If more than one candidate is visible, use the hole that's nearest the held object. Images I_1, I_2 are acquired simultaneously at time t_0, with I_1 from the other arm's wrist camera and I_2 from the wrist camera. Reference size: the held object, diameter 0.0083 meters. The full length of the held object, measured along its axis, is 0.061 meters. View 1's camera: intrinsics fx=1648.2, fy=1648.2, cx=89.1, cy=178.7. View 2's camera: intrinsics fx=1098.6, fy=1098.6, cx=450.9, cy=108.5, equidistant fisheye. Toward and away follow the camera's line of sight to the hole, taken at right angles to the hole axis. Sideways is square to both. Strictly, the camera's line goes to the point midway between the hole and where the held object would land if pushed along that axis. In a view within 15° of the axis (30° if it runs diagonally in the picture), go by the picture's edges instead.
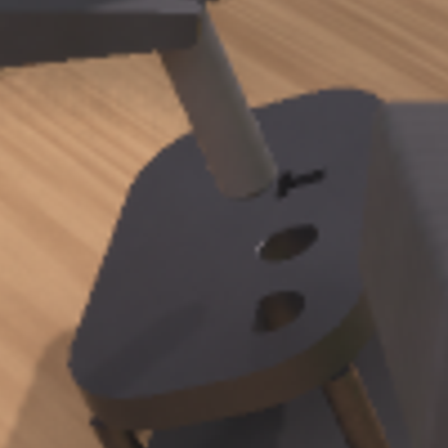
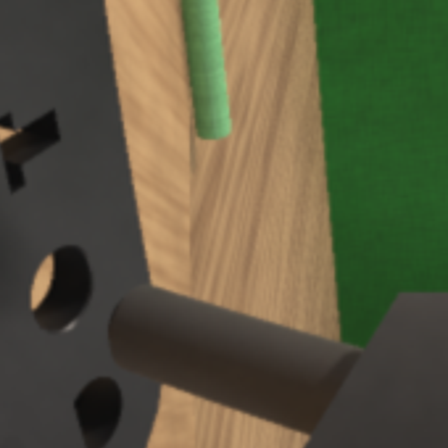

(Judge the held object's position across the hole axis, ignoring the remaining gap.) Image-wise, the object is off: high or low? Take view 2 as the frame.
Low

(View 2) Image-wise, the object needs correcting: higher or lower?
Higher

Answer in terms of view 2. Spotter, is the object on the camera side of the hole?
Yes

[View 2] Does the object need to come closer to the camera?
No.

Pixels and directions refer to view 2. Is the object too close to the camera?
Yes.
